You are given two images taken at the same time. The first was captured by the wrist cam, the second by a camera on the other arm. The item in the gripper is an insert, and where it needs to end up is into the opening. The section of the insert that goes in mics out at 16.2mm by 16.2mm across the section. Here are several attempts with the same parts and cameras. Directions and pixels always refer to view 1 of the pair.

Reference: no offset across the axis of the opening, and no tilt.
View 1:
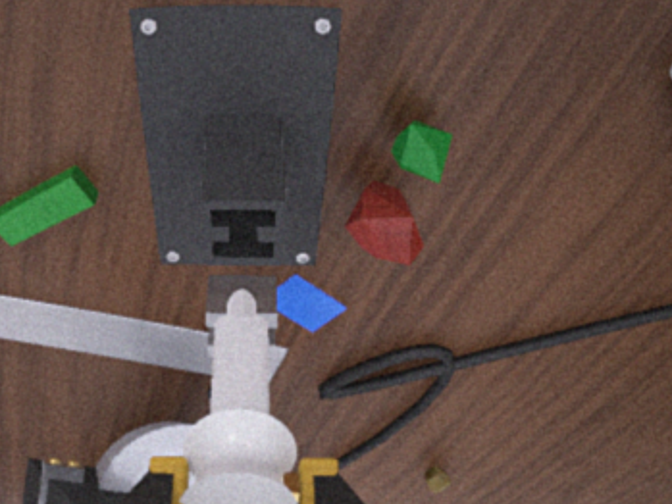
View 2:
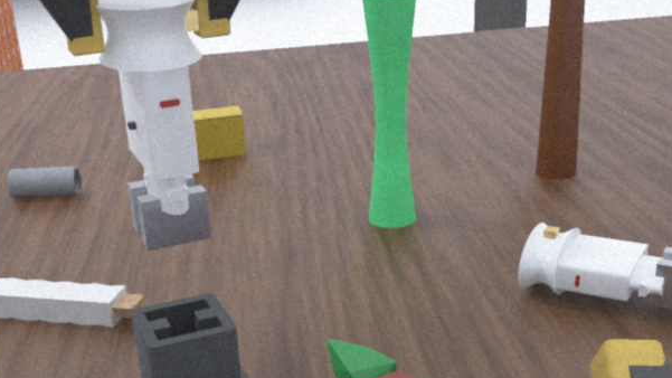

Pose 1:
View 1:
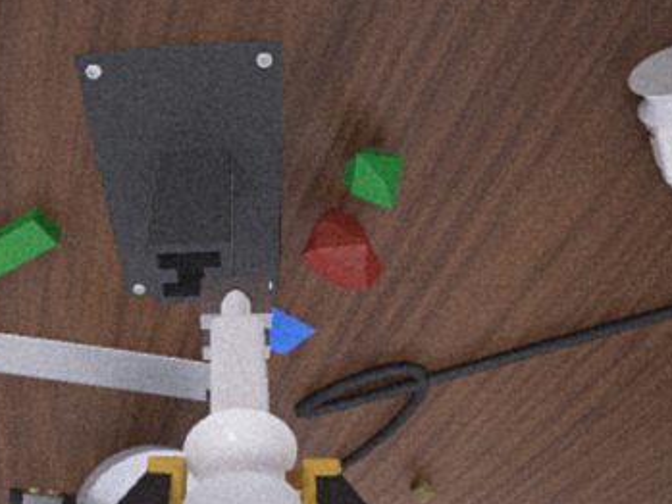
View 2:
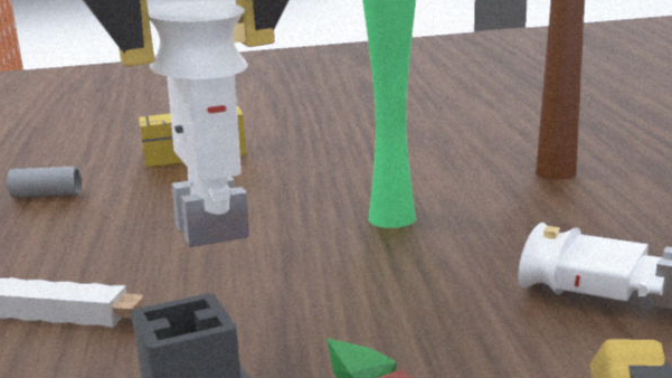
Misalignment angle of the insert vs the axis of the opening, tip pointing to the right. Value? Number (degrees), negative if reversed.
-1
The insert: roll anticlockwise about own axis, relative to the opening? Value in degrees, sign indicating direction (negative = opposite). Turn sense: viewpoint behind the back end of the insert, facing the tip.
-2
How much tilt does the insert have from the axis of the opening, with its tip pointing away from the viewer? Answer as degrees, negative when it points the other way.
0
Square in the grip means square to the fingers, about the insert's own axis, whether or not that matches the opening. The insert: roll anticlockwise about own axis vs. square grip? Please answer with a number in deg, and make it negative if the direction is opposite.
0
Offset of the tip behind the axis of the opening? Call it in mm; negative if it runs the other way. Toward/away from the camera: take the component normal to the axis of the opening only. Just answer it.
-10
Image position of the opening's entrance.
(190,275)
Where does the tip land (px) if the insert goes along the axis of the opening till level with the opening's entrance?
(235,249)

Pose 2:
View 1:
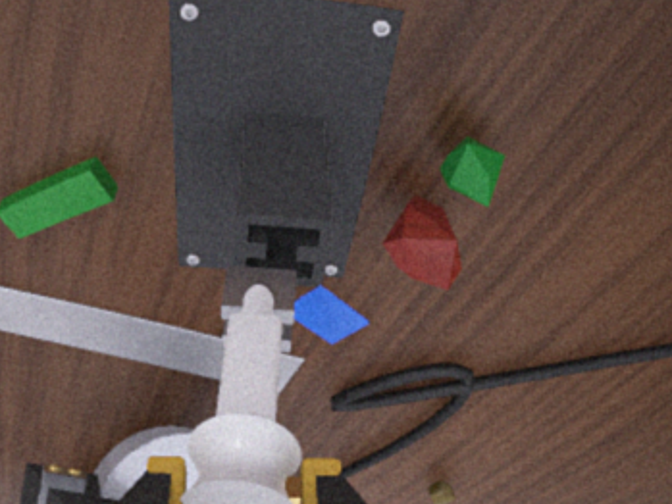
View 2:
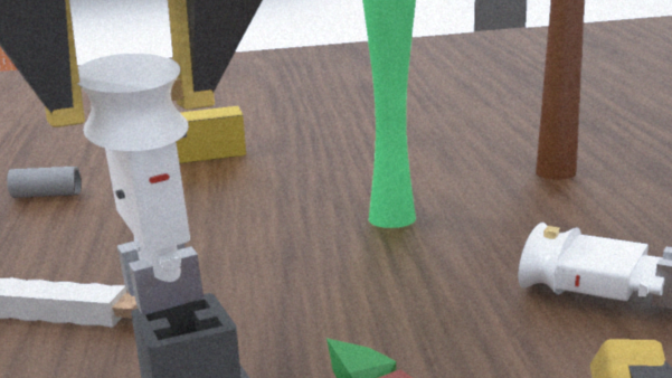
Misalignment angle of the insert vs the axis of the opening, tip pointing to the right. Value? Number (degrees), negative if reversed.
+3
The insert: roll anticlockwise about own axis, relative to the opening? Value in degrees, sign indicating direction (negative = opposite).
+3
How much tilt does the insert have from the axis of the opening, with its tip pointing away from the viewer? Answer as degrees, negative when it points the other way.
-2
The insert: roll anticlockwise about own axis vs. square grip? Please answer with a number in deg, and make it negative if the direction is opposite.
0
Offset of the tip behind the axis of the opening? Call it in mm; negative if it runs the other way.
+3
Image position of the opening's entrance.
(281,252)
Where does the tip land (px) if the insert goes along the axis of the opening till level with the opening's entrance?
(262,260)

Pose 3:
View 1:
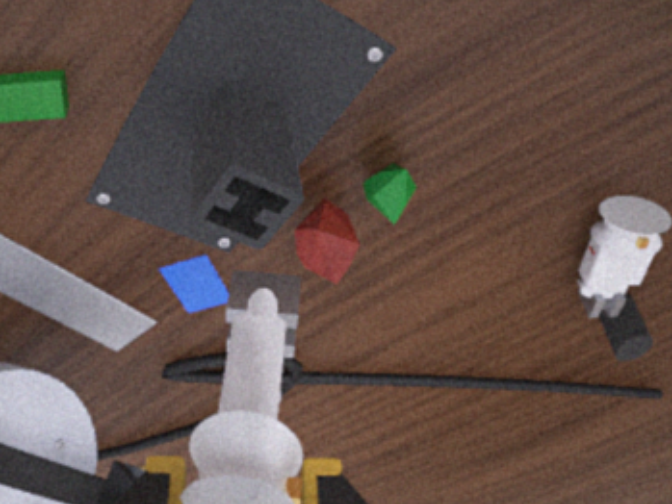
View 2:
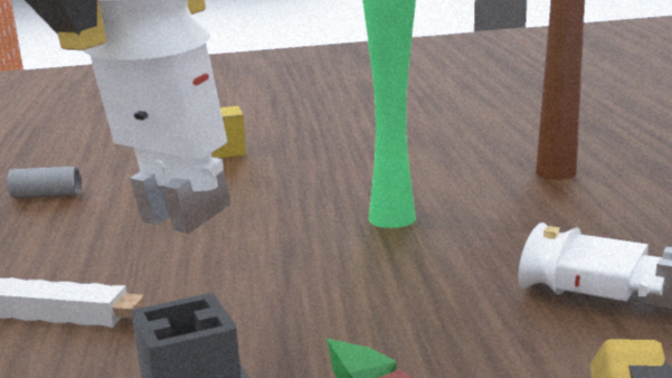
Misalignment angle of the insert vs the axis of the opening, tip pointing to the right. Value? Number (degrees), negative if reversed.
+9
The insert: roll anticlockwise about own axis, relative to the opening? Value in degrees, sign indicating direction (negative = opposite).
+30
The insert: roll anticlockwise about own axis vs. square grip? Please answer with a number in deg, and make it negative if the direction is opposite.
0
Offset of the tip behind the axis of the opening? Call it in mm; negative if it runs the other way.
+3
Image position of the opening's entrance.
(246,209)
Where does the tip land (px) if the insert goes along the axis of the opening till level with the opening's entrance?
(258,217)
